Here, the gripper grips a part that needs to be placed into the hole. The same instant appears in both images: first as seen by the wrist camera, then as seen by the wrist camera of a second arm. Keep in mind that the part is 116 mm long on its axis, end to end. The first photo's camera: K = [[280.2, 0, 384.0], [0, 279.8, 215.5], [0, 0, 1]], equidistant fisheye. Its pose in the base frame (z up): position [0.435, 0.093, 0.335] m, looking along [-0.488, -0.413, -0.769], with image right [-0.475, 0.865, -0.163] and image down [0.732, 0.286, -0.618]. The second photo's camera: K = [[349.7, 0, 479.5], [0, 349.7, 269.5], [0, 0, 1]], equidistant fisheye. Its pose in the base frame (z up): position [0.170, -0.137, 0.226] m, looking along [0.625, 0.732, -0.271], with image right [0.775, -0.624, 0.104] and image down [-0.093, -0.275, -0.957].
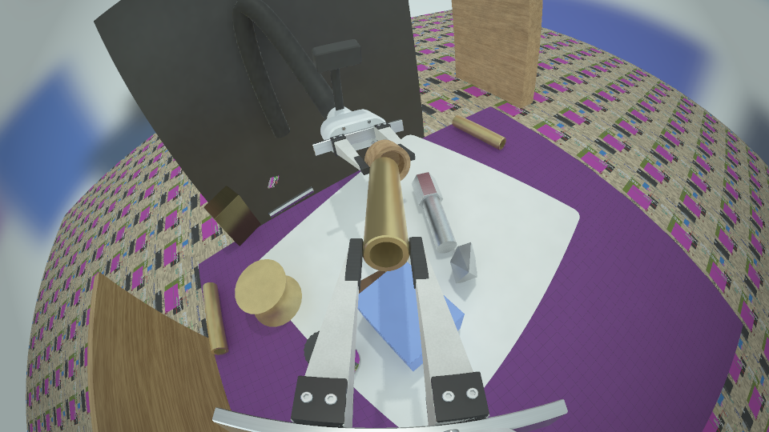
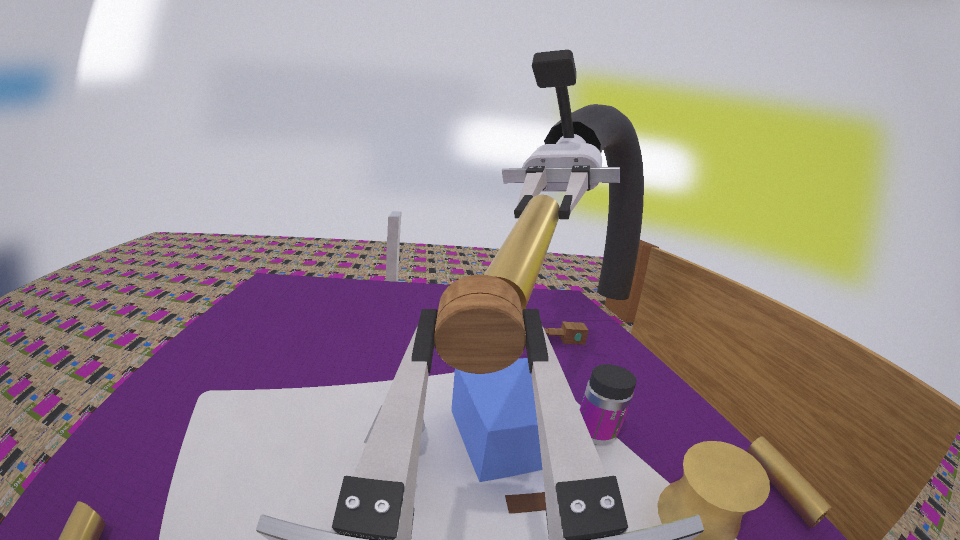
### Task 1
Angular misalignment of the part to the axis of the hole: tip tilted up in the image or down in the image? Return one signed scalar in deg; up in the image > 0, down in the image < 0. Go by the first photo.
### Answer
1
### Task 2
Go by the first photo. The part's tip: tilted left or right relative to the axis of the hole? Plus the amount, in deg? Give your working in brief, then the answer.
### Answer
Tip at (384, 170)
50 mm back along its center line: (384, 197)
If it were straight, that would be at (407, 194)
The difference has a component of 21.0 px left
At about 1.25 px/mm, that's 21.0 / 1.25 = 16.8 mm
Its tail end leans asin(16.8 / 50) = 20° that way, so its tip points right
So: 20 degrees right
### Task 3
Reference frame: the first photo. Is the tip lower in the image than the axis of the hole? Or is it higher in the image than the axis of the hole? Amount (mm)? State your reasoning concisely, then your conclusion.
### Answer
Tip at (384, 170), hole at (391, 166)
Gap along the axis ≈ 6.8 mm
Pushed straight in, it lands at (381, 168)
Its miss has a component of 0.6 px down in the image
Scale that way ≈ 0.99 px/mm
Offset = 0.6 / 0.99 = 0.6 mm
So: 0.6 mm lower
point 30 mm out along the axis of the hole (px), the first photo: (404, 178)
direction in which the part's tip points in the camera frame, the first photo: [-0.01, -0.54, 0.84]
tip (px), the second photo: (500, 299)
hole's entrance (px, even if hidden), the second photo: (479, 309)
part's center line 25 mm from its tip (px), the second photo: (513, 272)
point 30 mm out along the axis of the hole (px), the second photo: (479, 276)
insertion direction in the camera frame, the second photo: [0.00, 0.51, -0.86]
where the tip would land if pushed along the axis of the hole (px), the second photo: (500, 307)
